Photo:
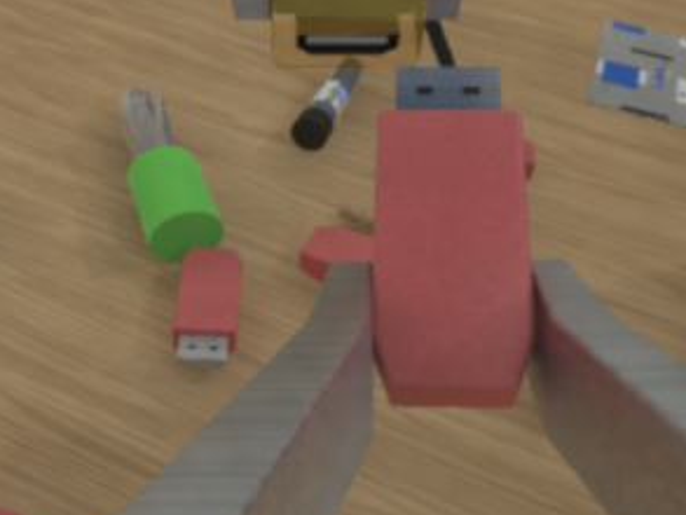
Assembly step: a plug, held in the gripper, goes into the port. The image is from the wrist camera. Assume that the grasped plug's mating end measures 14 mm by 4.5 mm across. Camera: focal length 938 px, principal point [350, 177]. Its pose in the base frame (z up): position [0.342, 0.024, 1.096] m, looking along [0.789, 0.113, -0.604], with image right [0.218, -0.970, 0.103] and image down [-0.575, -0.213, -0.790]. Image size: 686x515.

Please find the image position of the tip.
[447, 75]
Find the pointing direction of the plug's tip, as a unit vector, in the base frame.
[0.91, 0.20, 0.37]
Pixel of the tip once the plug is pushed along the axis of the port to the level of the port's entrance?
[443, 44]
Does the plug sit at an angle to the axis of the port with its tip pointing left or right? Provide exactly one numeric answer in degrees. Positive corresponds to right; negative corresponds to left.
+5
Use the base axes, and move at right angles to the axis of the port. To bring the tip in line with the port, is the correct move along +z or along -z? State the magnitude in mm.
-z, 1 mm
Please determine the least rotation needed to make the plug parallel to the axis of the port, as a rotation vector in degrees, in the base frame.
[-1, -2, 5]
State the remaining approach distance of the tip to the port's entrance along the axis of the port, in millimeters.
5 mm
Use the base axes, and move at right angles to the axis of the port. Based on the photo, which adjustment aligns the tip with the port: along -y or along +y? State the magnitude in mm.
+y, 13 mm
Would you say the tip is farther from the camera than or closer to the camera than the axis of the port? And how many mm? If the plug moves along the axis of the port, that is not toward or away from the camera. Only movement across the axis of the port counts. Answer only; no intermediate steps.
Farther, 2 mm
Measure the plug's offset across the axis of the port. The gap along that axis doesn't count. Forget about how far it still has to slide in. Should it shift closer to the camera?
Yes
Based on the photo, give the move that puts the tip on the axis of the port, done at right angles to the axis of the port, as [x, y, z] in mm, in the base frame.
[-3.8, 13.0, -1.0]
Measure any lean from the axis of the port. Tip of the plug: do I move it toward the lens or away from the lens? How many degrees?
Toward the lens, 3°
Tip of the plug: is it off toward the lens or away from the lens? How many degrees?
Away from the lens, 3°
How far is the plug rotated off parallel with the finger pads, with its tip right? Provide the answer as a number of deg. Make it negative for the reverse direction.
+2
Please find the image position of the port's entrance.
[347, 45]
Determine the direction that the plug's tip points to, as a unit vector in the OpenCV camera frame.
[0.04, -0.86, 0.51]
